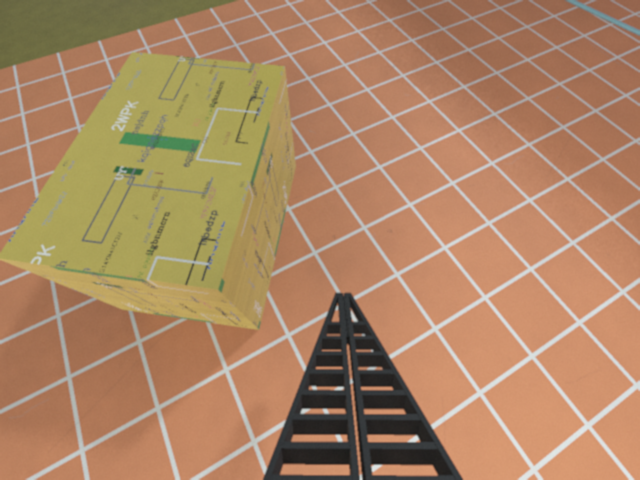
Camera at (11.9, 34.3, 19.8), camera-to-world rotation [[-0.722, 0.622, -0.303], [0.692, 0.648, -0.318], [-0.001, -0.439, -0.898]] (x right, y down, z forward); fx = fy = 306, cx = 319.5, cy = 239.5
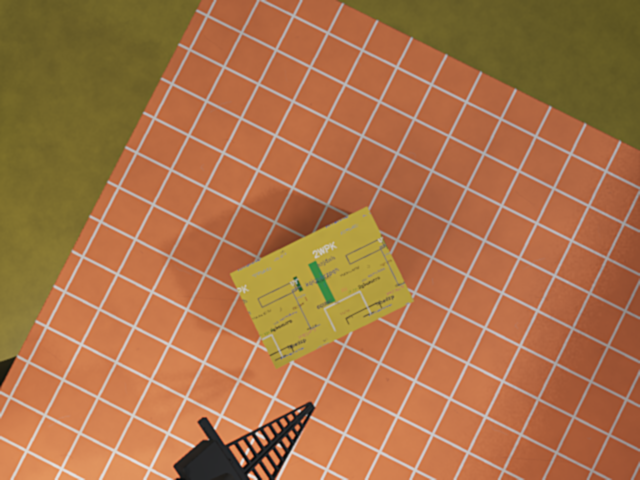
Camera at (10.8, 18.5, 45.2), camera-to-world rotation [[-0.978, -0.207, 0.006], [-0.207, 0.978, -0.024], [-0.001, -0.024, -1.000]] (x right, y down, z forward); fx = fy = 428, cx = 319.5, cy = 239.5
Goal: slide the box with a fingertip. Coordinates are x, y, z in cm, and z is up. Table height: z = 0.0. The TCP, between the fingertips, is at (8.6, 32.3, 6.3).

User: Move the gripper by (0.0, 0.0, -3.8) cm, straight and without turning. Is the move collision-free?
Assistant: Yes

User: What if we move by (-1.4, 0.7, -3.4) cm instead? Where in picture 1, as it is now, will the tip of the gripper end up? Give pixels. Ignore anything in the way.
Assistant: (366, 305)

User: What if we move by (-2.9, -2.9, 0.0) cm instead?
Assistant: (341, 217)

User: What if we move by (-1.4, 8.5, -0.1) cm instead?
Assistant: (529, 430)

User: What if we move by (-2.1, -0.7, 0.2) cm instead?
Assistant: (364, 253)
